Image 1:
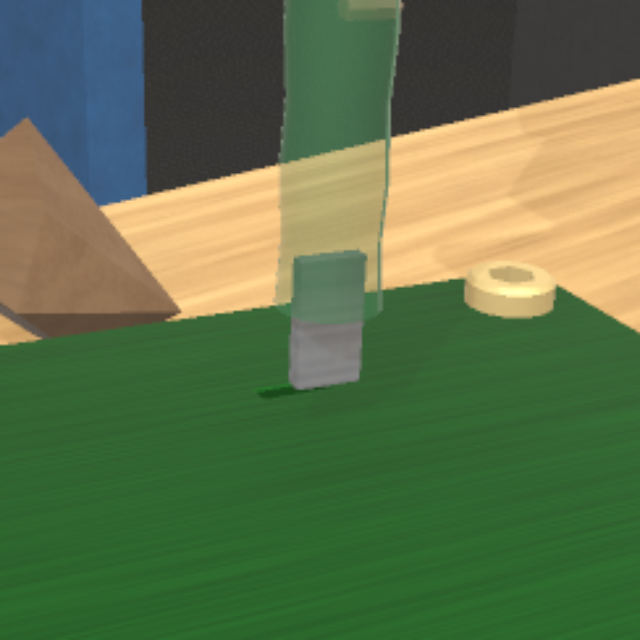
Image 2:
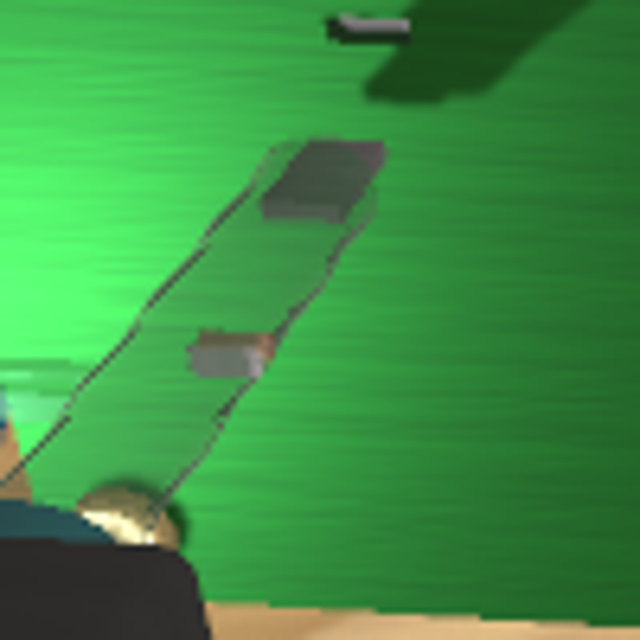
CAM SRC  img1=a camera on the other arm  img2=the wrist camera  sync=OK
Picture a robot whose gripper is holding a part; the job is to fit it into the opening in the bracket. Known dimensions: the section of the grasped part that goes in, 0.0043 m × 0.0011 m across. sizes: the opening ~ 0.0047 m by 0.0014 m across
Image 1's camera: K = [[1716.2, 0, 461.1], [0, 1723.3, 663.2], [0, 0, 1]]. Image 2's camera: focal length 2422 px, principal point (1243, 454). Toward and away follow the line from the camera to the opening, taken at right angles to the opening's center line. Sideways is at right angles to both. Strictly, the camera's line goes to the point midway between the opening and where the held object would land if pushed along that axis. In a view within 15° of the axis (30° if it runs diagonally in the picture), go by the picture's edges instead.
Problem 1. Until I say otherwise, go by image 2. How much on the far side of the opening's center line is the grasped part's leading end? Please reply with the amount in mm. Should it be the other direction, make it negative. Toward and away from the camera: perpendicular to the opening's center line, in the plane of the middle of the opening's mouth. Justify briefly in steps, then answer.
Image 2: leading end at (349, 147), opening at (368, 31)
Image 1: leading end at (324, 382), opening at (292, 388)
Let g be the gap along the axis, d the offset away from image 2's camera, and s the offset to the right in image 2
s ≈ 3.2 mm
In image 2 it looks 5.8 mm out along the axis: 0.53 g + 0.85 d - 0.02 s = 5.8
In image 1 it looks 0.5 mm out along the axis: 0.92 g - 0.39 d - 0.09 s = 0.5
Solving: g = 3.0 mm, d = 5.0 mm
Final answer: 5.0

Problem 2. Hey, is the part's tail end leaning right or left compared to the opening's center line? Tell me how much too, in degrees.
right, 1°
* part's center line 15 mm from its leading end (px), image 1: (336, 134)
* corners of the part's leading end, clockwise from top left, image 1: (288, 383), (350, 374), (359, 380), (297, 390)
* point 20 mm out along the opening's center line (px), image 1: (299, 70)
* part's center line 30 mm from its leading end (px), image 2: (134, 432)
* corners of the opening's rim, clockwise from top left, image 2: (325, 17), (407, 21), (411, 45), (329, 40)
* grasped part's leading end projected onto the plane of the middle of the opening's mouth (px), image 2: (367, 125)
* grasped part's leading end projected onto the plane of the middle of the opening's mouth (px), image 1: (322, 426)

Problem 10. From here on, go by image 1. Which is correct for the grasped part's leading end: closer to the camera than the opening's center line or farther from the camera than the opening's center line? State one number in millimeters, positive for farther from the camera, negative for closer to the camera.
-5.7
